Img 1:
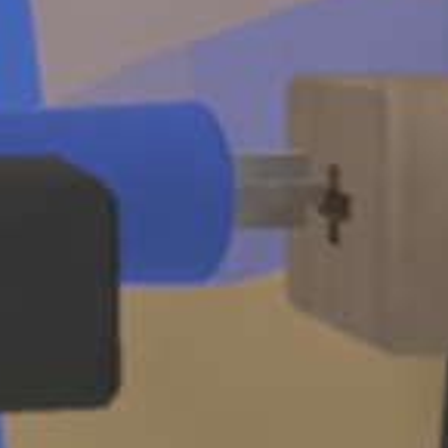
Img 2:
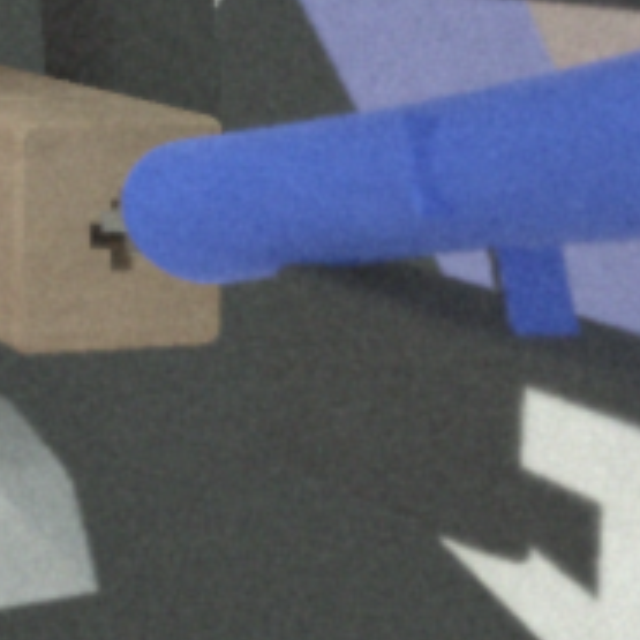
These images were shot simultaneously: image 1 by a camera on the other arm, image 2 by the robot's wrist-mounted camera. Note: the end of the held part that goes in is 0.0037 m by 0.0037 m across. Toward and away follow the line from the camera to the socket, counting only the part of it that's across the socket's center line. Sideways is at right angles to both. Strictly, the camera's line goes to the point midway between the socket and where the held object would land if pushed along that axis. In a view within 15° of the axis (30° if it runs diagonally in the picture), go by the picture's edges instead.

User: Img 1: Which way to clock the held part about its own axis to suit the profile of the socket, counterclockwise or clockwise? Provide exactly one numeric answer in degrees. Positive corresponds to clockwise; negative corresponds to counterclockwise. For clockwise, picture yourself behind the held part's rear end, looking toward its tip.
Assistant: -1

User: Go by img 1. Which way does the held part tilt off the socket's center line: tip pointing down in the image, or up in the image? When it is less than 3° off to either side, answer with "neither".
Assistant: neither

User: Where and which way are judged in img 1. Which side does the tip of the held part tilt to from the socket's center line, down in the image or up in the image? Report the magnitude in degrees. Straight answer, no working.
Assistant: up, 1°

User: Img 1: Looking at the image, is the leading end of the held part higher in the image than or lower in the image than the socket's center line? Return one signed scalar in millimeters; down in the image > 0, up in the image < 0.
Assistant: -0.8

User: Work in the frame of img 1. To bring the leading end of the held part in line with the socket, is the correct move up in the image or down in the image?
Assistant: down

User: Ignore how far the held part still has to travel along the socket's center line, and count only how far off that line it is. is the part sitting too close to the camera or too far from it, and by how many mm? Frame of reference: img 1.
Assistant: too close to the camera, 1.4 mm

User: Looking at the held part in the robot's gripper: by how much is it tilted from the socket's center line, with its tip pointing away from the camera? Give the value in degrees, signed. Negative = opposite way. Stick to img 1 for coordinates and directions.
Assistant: 17

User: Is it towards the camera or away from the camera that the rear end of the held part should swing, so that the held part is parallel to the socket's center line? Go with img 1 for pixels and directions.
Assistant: away

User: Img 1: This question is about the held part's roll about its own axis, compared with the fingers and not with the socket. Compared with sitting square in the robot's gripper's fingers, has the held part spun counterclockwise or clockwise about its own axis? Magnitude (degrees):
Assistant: counterclockwise, 1°

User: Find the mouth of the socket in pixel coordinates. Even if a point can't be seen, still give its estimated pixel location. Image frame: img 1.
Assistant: (333, 204)

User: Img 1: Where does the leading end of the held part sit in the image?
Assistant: (301, 189)

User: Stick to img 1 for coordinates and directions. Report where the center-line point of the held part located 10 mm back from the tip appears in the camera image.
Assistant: (132, 193)

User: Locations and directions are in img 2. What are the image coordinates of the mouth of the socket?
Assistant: (122, 234)

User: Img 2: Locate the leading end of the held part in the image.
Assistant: (130, 221)

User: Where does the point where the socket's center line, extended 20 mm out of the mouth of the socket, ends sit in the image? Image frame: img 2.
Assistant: (382, 332)

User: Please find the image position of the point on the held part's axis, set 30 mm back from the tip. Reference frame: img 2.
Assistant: (558, 159)

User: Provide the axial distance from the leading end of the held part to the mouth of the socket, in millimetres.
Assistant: 2.2 mm

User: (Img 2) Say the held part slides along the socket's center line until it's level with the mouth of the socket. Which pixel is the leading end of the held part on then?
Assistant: (107, 212)

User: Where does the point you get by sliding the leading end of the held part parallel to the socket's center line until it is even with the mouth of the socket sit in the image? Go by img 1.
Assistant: (343, 188)

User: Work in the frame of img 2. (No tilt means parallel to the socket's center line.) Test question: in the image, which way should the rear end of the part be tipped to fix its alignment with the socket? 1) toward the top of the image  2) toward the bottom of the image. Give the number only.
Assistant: 2
